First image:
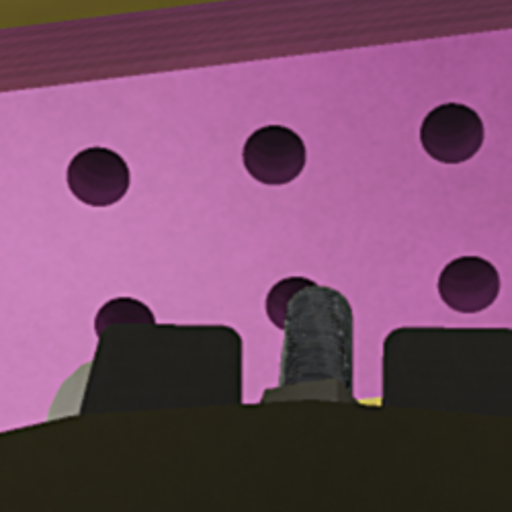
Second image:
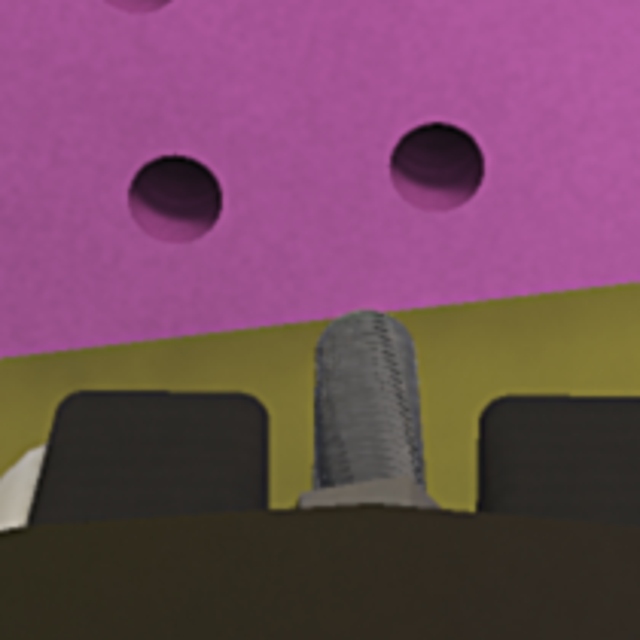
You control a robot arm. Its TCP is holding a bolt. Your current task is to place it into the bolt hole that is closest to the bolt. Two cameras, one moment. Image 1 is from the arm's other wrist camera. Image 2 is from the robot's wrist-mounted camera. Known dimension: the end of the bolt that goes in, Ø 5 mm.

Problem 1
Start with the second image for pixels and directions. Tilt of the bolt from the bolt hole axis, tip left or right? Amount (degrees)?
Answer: 1° left

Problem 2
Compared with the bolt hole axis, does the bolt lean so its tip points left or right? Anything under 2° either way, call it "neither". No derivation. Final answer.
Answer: neither

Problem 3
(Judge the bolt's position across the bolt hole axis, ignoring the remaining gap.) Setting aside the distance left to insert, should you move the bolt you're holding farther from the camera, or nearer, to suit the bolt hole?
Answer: Farther

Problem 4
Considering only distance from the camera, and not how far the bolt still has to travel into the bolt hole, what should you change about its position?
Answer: Move it farther from the camera

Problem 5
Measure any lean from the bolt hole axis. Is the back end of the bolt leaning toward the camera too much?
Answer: No

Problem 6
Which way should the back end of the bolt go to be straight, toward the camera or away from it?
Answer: Toward the camera, by 2°.
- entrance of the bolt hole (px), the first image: [274, 155]
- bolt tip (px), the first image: [319, 315]
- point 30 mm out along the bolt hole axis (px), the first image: [264, 293]
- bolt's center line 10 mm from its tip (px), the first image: [316, 372]
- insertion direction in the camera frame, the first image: [0.01, -0.34, 0.94]
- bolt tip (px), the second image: [365, 353]
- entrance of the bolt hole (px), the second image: [437, 167]
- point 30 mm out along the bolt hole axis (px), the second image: [447, 378]
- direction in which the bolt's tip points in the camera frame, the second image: [-0.01, -0.37, 0.93]
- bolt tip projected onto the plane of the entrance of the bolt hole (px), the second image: [369, 142]
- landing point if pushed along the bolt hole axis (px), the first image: [320, 171]
